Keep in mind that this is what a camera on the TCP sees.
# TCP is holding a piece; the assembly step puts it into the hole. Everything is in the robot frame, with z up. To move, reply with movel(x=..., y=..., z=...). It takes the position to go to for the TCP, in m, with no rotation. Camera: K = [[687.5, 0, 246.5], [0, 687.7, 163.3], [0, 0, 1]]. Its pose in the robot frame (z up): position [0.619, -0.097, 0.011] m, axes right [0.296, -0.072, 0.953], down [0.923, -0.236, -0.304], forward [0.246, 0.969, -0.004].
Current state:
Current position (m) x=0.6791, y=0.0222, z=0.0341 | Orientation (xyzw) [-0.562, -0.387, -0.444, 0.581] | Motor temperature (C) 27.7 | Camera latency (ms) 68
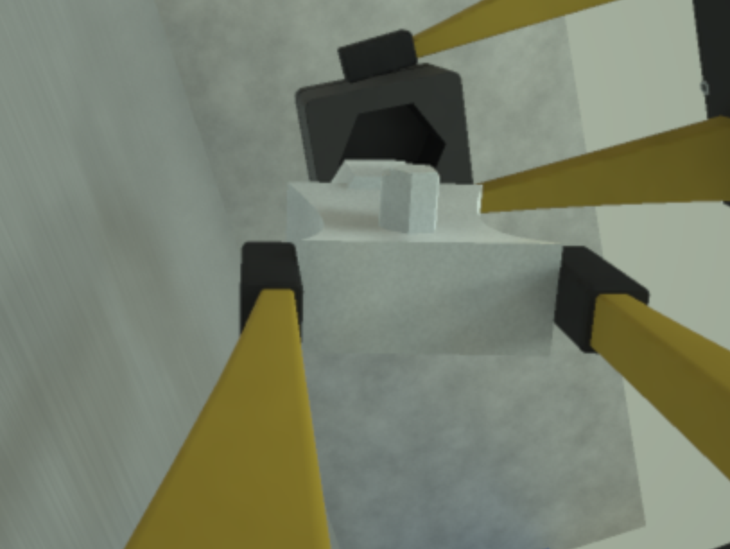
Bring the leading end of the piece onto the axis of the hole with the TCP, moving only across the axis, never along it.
movel(x=0.6735, y=0.0220, z=0.0469)
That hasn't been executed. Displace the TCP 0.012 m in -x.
movel(x=0.6671, y=0.0222, z=0.0341)
